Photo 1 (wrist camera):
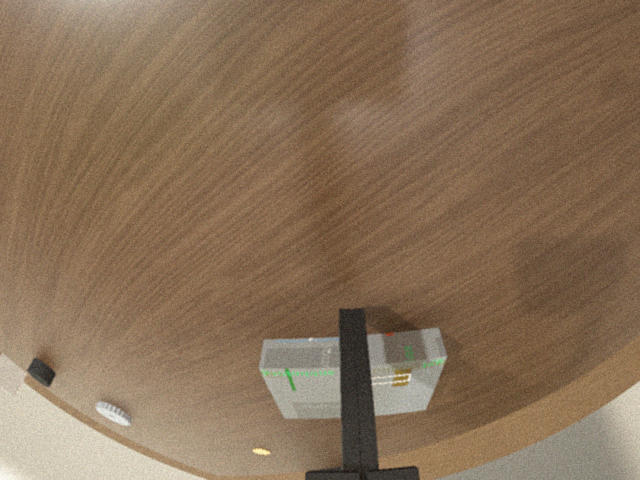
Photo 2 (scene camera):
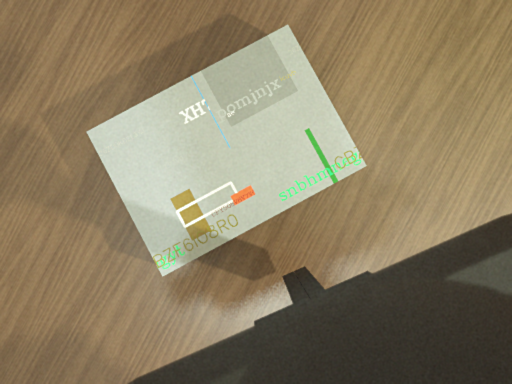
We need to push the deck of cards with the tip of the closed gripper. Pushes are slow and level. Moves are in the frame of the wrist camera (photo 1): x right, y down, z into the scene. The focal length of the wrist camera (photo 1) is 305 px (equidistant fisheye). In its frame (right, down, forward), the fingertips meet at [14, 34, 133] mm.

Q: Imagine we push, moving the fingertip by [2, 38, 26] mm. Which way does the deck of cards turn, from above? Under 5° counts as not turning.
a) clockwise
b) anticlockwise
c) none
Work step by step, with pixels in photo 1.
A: The push goes from [350, 315] to [349, 369].
In photo 1, it goes mostly down.
The center of mass is at [353, 381].
The push's line passes through the center of mass.
Pushing down, through the center of mass, slides it with almost no turn.
Answer: c
